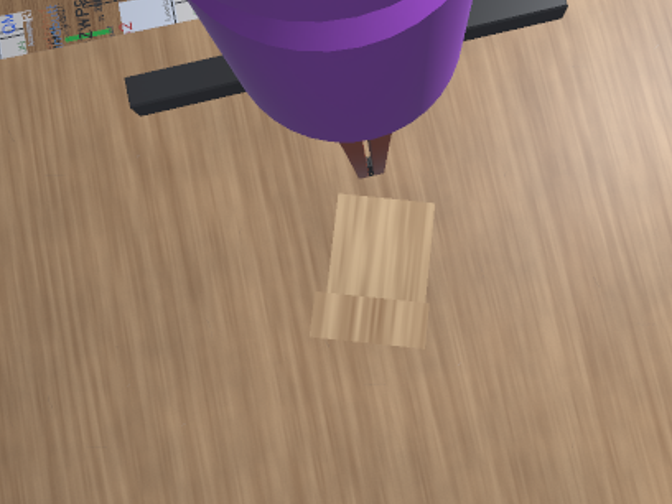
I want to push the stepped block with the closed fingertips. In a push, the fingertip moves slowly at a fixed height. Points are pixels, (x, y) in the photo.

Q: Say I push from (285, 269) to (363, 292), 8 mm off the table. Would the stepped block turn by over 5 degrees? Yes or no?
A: No
